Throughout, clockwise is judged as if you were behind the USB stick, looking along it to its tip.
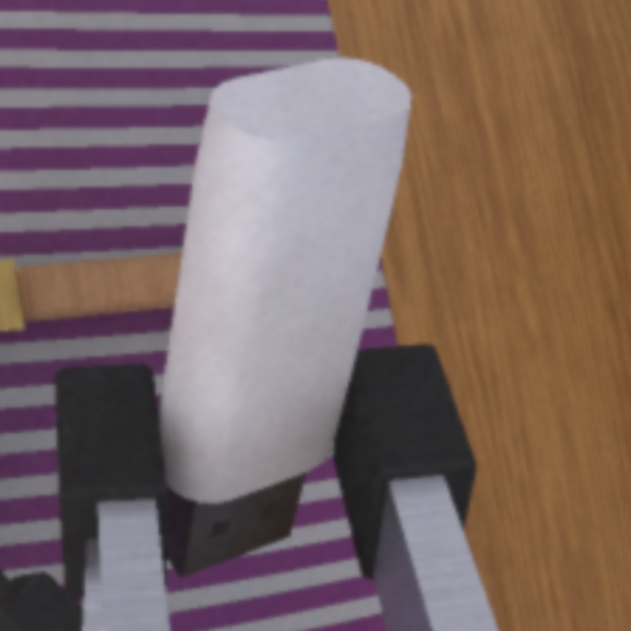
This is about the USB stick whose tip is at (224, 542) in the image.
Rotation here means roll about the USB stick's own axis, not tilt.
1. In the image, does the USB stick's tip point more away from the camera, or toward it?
Away
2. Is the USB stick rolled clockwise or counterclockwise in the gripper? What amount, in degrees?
Counterclockwise, 24.7 degrees
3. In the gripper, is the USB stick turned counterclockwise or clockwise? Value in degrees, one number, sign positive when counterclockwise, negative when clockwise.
24.7
